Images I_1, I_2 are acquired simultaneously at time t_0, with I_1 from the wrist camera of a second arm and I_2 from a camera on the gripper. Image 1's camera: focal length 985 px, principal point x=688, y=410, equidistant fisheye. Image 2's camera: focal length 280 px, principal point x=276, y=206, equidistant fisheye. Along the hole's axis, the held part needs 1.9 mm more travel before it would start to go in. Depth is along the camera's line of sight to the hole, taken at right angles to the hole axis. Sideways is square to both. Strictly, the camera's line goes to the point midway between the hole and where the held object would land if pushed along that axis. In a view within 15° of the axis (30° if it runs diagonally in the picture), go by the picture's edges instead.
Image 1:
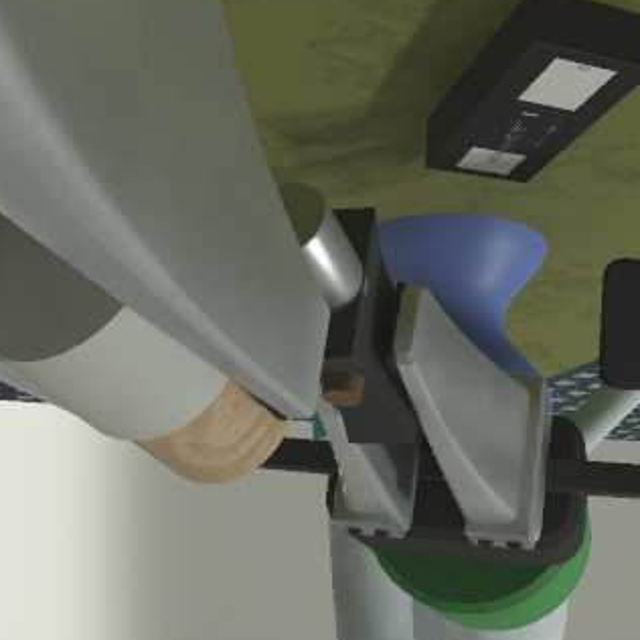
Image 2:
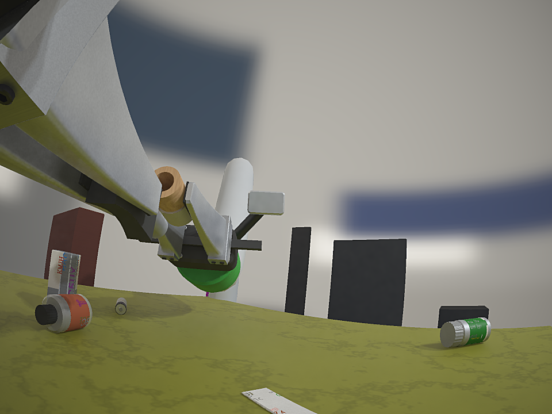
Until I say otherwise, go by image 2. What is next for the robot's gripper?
Shift the held part 19.8 mm right and 26.1 mm farther from the camera. Then push it straight in.
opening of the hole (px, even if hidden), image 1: x=221, y=405
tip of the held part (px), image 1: x=284, y=218
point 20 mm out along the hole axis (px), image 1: x=272, y=451
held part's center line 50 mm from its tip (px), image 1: x=371, y=351
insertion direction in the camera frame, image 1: [0.00, -0.37, -0.93]
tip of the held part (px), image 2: x=157, y=227
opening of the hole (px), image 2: x=163, y=181
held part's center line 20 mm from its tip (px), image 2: x=144, y=213
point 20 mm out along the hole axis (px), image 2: x=153, y=164
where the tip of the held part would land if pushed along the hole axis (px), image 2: x=158, y=228
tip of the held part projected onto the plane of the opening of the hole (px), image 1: x=280, y=212
